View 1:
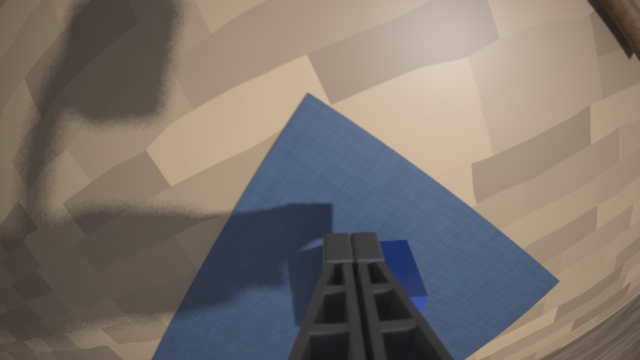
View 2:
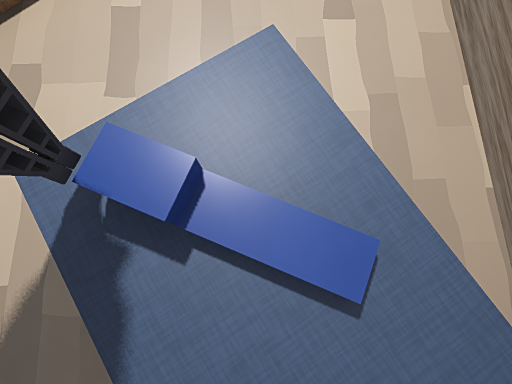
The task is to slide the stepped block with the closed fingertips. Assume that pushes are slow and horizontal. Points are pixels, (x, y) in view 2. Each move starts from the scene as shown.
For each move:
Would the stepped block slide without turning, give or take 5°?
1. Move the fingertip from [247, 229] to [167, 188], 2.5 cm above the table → Yes.
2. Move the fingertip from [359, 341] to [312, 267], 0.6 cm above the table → No.
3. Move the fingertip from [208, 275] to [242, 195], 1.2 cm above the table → No.
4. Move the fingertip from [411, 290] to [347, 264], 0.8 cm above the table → Yes.
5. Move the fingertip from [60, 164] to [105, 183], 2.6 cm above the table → Yes.
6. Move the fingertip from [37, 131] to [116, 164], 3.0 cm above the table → Yes.
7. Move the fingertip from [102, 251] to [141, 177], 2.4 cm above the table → No.
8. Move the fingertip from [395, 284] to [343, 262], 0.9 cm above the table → Yes.
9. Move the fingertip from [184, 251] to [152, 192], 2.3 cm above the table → No.
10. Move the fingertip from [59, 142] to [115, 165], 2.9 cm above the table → Yes.
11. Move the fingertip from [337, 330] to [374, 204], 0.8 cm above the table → No.
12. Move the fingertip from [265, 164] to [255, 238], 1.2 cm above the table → No.
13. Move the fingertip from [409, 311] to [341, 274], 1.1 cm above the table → Yes.
